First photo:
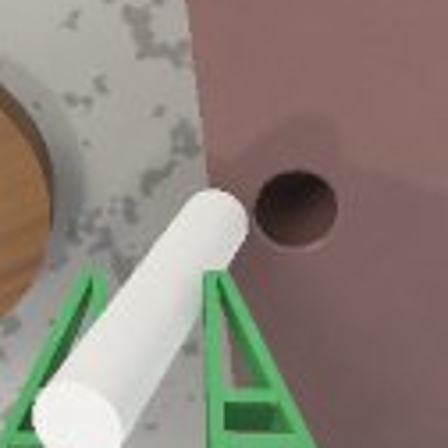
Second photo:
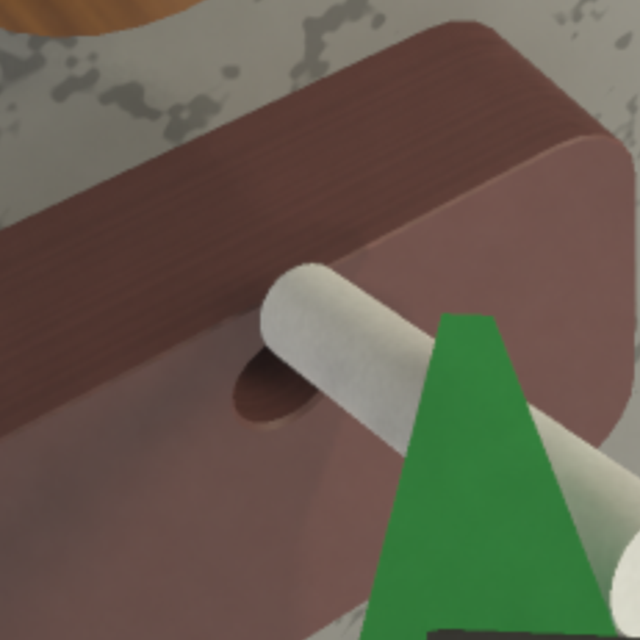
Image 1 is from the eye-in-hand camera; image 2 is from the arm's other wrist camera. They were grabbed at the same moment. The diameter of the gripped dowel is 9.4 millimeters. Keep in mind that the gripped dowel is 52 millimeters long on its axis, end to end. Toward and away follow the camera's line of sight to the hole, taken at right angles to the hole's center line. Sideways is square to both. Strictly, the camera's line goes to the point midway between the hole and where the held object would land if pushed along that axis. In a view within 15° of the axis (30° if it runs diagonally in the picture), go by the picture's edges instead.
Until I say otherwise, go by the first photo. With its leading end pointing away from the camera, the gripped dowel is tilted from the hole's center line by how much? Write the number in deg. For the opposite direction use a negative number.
5
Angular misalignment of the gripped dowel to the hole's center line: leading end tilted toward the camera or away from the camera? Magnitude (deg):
5° away
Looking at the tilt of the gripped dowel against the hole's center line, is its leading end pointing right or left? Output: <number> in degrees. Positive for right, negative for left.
17
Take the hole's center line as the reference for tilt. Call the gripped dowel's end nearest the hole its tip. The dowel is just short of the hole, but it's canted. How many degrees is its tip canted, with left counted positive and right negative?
-17°
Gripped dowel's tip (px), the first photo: (215, 220)
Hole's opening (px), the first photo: (296, 211)
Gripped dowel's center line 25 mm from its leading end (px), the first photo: (161, 300)
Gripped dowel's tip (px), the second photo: (303, 311)
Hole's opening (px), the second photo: (288, 378)
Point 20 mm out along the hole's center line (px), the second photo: (394, 519)
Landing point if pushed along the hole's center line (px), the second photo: (288, 292)
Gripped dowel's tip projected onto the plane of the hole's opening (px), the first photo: (214, 212)
